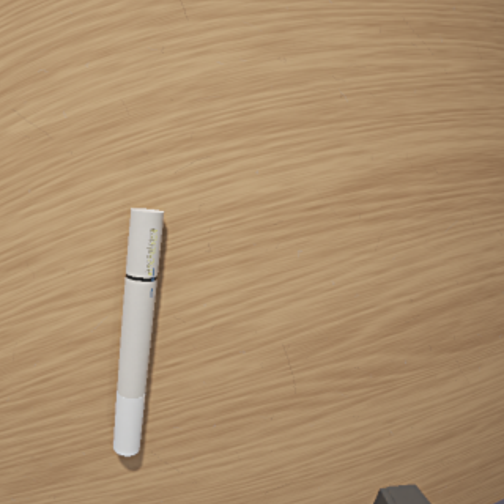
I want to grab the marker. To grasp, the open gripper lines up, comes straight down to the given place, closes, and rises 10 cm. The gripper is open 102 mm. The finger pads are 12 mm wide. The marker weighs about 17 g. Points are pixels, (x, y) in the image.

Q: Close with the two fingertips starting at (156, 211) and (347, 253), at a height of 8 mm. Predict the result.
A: A finger hits the marker on the way in.
